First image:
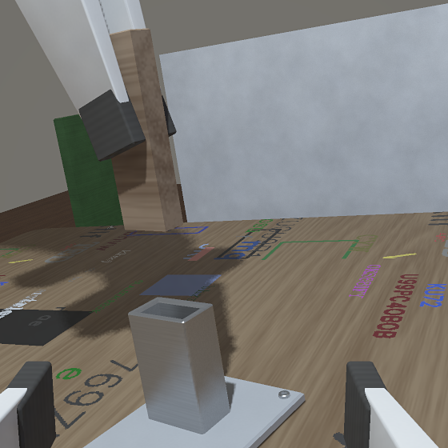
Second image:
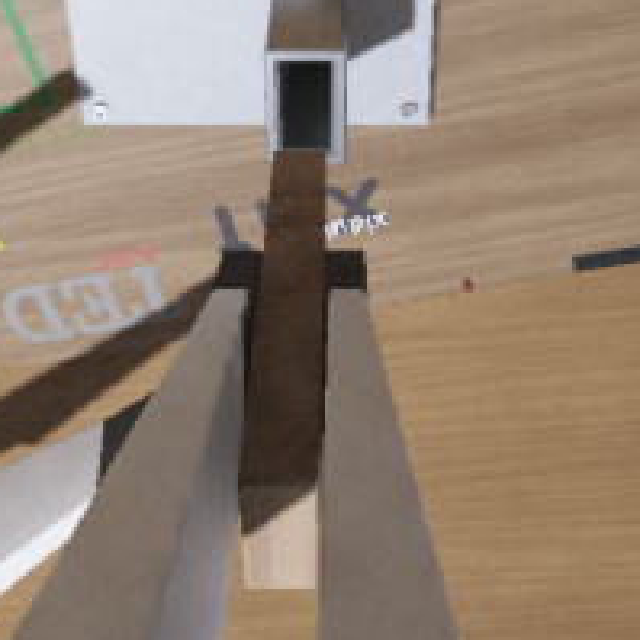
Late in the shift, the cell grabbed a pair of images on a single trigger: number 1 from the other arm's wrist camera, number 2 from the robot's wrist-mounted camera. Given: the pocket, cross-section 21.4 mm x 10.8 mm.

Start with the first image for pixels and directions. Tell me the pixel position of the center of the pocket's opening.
[169, 308]
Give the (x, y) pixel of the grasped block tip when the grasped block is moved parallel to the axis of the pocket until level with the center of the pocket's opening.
[168, 308]
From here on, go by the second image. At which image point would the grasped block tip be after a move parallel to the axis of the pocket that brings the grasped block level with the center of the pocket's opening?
[306, 106]
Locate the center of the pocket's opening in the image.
[305, 109]
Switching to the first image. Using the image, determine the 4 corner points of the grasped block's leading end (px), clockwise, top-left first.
[125, 230], [142, 223], [183, 225], [166, 232]
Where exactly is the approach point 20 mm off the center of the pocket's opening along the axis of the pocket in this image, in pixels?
[160, 255]
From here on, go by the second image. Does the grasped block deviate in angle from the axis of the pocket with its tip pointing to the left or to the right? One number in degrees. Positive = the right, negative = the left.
0
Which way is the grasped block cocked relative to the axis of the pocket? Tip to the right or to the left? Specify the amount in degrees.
0 degrees
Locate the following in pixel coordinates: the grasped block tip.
[301, 195]
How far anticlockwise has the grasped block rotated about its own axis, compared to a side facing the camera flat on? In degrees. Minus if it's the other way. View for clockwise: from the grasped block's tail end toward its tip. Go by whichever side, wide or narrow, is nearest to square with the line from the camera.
4
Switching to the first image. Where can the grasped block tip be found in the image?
[154, 227]
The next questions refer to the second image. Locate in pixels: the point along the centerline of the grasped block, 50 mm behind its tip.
[287, 425]
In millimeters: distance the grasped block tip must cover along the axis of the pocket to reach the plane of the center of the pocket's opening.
30 mm
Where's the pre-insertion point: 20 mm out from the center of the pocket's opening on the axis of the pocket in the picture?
[302, 165]
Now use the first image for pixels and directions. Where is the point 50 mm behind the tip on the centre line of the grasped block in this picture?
[127, 83]
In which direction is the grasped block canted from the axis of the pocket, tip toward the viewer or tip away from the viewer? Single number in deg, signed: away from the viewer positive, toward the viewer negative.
0
